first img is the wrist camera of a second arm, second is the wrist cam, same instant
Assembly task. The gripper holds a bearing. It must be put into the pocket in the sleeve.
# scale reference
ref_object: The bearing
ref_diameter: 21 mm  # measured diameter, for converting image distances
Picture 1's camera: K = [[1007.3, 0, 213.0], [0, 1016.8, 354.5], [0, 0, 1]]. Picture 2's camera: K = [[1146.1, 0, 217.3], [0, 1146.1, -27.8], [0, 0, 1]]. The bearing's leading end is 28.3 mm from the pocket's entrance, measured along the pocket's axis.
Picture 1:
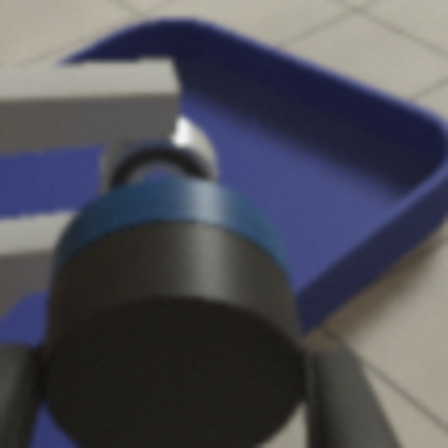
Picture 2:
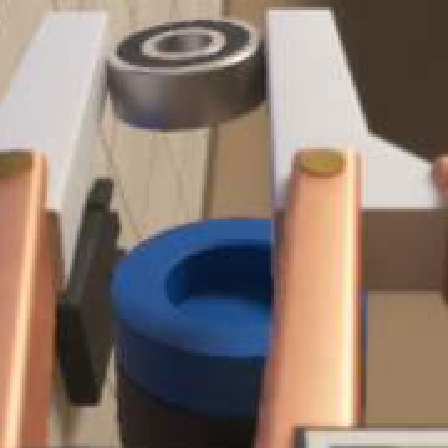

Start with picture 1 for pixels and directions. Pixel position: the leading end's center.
(159, 191)
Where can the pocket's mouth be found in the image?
(170, 274)
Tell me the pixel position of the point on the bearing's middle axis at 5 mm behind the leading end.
(158, 176)
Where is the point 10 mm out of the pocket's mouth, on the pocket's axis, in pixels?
(168, 231)
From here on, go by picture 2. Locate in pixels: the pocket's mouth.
(239, 279)
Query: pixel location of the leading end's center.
(189, 98)
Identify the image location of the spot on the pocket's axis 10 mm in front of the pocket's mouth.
(238, 215)
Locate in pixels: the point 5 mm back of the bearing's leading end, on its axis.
(185, 63)
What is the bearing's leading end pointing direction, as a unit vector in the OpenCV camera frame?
[0.10, 0.95, 0.28]
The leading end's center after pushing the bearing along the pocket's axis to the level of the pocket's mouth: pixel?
(194, 284)
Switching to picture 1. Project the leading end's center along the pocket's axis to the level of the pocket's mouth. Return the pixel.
(162, 305)
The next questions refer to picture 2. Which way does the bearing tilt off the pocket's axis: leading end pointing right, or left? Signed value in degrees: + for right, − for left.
+5
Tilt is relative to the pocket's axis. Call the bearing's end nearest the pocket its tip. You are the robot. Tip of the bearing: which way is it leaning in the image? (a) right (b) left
a
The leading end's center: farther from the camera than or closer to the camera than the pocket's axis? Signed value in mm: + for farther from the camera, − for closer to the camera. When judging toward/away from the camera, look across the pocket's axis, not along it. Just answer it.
-1.2
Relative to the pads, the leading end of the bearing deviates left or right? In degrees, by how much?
5° right
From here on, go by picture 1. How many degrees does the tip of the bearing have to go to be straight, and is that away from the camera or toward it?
5°, away from the camera
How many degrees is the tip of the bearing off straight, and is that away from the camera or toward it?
5°, toward the camera
